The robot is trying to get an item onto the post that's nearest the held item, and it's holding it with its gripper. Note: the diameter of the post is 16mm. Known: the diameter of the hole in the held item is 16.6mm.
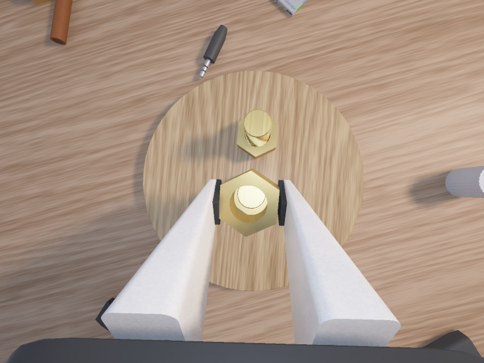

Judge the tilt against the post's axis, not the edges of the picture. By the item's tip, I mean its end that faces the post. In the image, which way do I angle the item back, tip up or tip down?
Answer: Tip down
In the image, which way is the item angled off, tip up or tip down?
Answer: Tip up
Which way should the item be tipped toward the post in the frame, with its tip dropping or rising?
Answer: dropping
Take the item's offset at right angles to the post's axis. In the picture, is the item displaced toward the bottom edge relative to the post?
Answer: Yes
